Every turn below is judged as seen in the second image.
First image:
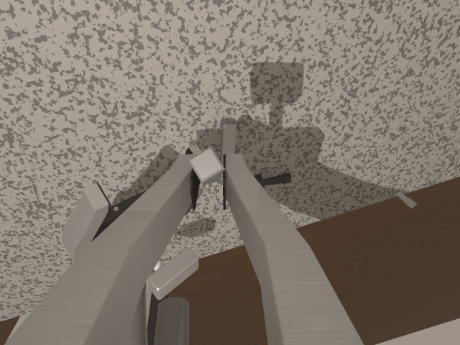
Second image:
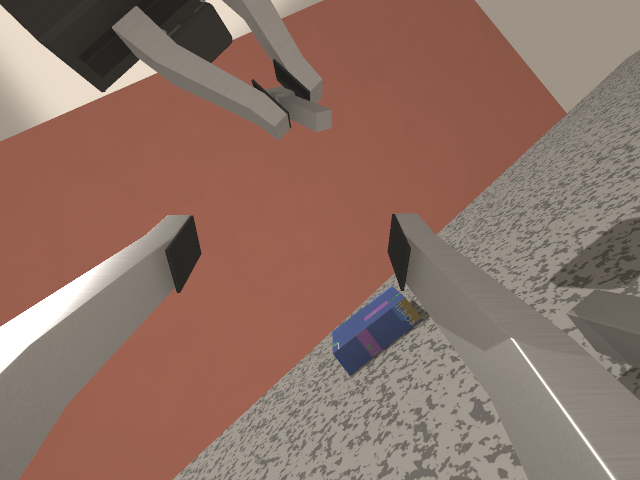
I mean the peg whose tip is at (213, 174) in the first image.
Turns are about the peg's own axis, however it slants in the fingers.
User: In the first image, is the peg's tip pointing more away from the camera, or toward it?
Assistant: Away
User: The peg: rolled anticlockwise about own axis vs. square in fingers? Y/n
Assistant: No
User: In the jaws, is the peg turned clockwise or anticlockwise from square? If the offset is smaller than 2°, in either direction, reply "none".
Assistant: Clockwise
